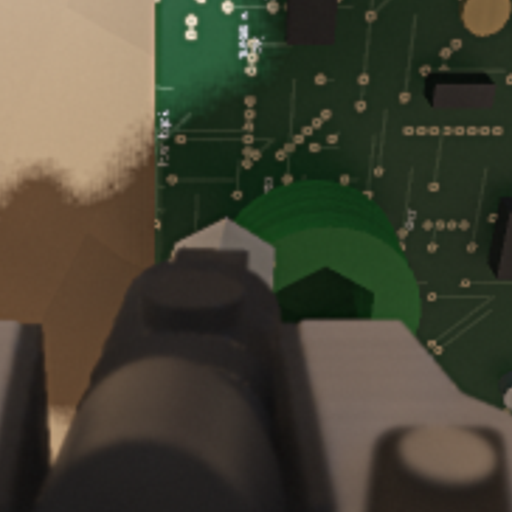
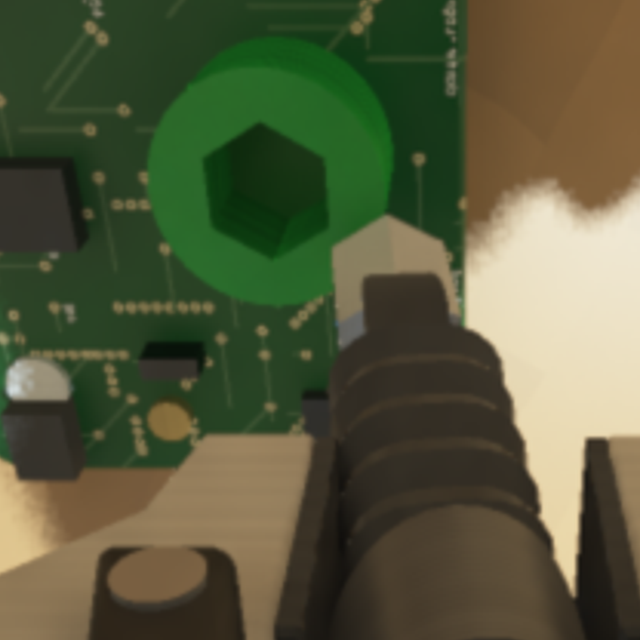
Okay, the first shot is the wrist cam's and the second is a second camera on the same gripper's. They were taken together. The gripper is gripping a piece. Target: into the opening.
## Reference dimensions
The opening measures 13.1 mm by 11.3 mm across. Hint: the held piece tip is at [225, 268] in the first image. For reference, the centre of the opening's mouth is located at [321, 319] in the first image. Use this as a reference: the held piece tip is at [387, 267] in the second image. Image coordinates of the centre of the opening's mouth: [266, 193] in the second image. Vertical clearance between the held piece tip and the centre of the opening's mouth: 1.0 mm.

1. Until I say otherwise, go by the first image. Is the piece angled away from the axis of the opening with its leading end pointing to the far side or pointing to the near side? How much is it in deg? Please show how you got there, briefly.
Leading end at [225, 268]
30 mm back along its center line: [199, 389]
If it were straight, that would be at [243, 424]
The difference has a component of 40.4 px to the near side
At about 9.97 px/mm, that's 40.4 / 9.97 = 4.1 mm
Its back end leans asin(4.1 / 30) = 8° that way, so its leading end points to the far side
Final answer: 8° to the far side
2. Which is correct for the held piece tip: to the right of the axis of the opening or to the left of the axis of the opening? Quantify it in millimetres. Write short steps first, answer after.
Leading end at [225, 268], opening at [321, 319]
Gap along the axis ≈ 1.0 mm
Pushed straight in, it lands at [224, 264]
Its miss has a component of 84.3 px left
Scale that way ≈ 9.12 px/mm
Offset = 84.3 / 9.12 = 9.2 mm
Final answer: 9.2 mm left
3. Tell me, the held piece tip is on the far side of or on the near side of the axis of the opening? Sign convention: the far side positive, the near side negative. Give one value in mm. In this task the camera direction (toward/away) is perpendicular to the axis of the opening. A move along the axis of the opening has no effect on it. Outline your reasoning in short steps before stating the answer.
The first image: leading end at [225, 268], opening at [321, 319]
The second image: leading end at [387, 267], opening at [266, 193]
Let g be the gap along the axis, d the offset away from the first image's camera, and s the offset to the right in the first image
s ≈ -9.2 mm
In the first image it looks -8.0 mm out along the axis: 0.5 g + 0.87 d + 0.07 s = -8.0
In the second image it looks 0.8 mm out along the axis: 0.33 g - 0.69 d + 0.64 s = 0.8
Solving: g = 1.2 mm, d = -9.1 mm
Final answer: -9.1
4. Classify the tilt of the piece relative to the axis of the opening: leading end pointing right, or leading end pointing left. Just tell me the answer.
right
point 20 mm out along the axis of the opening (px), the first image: [347, 418]
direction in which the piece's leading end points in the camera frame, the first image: [0.12, -0.47, 0.87]
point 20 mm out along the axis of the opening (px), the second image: [230, 272]
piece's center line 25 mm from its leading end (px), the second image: [411, 413]
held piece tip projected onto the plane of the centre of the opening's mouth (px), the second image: [388, 263]
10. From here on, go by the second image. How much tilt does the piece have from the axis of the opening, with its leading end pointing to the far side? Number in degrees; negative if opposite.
-4
